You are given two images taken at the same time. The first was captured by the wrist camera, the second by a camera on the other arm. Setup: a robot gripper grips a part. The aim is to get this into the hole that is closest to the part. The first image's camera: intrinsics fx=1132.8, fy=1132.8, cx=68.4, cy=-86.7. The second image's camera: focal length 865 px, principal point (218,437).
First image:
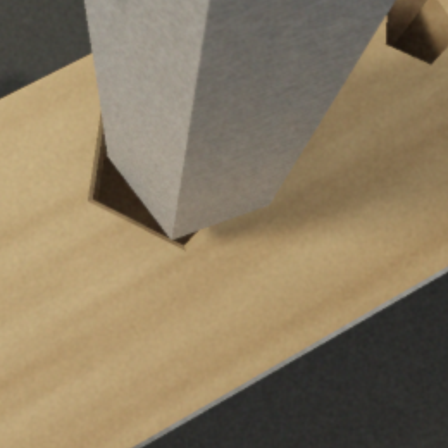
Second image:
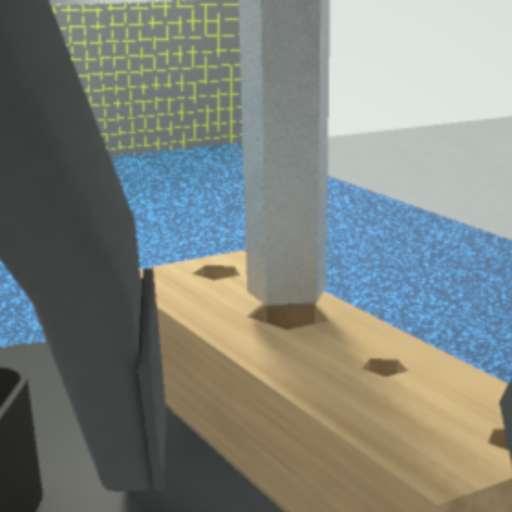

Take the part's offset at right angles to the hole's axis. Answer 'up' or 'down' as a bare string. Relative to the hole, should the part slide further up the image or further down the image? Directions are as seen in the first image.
up
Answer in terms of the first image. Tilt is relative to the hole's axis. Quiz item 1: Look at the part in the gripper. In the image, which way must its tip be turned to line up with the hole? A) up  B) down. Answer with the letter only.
B
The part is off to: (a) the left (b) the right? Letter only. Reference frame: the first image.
b
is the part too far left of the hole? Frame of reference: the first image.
no
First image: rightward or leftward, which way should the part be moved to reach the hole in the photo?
leftward
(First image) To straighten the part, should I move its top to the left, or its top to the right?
Top to the right
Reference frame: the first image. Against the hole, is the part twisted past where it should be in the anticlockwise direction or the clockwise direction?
clockwise
